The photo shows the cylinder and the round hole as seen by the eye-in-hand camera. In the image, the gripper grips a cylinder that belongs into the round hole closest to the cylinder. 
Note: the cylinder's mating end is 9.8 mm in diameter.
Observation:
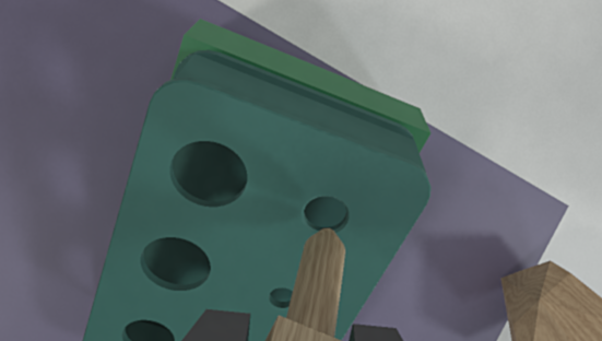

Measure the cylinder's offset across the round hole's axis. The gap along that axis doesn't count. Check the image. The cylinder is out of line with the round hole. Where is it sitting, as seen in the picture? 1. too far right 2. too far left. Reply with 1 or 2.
1
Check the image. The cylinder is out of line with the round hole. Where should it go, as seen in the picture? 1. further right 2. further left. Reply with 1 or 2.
2
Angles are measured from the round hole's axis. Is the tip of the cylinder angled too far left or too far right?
Too far right
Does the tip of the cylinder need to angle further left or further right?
Further left
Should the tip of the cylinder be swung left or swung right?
It should be swung left.
